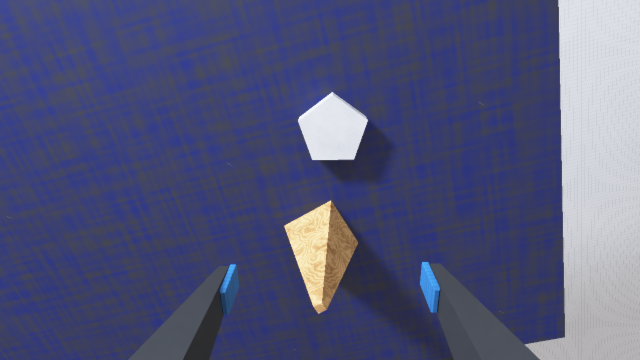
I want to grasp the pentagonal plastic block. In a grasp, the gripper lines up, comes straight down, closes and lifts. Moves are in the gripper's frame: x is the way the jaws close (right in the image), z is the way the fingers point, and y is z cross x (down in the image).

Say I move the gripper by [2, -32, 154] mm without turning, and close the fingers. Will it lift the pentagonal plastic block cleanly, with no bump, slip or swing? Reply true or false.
false
